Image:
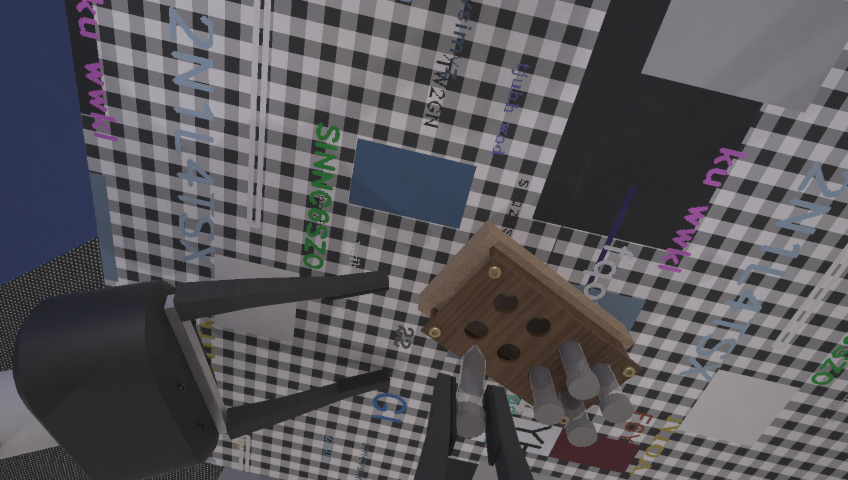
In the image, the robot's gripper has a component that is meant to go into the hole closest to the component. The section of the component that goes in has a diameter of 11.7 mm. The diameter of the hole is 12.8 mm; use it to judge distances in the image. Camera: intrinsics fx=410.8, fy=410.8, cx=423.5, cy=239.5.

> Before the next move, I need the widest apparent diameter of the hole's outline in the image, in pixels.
24 px

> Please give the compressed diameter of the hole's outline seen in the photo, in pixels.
19 px

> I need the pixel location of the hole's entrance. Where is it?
[476, 330]

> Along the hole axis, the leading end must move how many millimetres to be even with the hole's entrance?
12 mm

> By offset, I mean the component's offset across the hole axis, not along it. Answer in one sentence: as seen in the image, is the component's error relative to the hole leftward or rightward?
Its error is leftward.

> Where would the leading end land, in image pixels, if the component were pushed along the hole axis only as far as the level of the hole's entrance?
[474, 331]

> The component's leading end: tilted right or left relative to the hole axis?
right

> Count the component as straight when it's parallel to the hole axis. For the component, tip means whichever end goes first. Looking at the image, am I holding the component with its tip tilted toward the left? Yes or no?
No

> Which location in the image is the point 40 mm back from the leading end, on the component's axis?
[469, 407]

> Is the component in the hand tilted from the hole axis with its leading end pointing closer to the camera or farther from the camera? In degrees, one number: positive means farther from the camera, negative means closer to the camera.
2

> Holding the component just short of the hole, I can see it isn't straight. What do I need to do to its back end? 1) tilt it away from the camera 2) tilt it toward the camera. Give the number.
1
